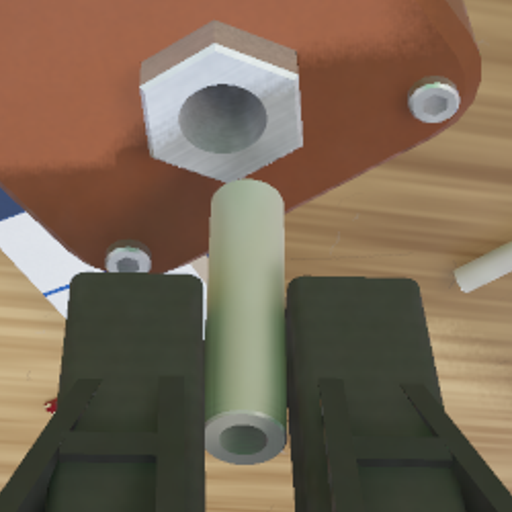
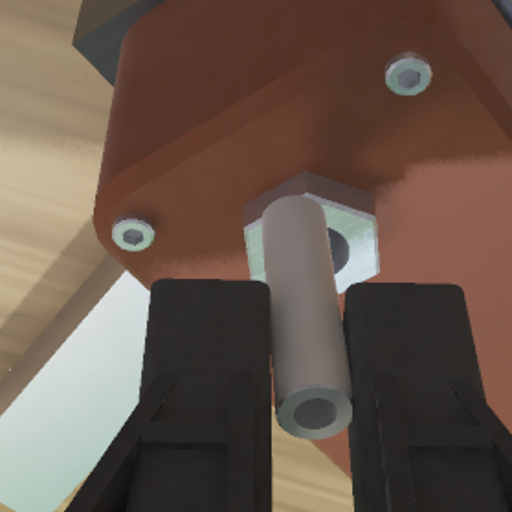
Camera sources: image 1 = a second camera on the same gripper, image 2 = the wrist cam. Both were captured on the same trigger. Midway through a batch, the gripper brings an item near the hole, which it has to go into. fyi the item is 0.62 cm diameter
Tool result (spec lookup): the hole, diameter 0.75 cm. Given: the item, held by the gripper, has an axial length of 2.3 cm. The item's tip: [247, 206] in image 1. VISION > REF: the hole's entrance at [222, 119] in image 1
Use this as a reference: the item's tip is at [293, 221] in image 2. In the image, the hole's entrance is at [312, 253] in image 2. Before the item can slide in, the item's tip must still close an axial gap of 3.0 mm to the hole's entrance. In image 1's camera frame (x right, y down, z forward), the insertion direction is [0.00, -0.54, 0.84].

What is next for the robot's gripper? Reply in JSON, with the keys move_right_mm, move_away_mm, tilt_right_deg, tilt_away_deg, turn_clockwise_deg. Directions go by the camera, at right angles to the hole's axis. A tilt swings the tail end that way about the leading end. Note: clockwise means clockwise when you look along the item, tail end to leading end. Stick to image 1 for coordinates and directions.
{"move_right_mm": -1.9, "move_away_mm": -7.0, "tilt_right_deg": 2, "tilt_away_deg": -2, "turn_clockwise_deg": 0}
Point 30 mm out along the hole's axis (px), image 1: [227, 416]
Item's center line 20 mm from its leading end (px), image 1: [244, 404]
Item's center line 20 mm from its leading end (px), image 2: [312, 384]
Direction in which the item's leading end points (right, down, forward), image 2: [-0.06, -0.49, 0.87]
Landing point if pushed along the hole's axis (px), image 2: [292, 200]
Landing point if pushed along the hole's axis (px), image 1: [246, 182]
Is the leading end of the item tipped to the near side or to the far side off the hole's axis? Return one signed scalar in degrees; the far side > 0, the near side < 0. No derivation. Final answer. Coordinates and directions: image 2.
2
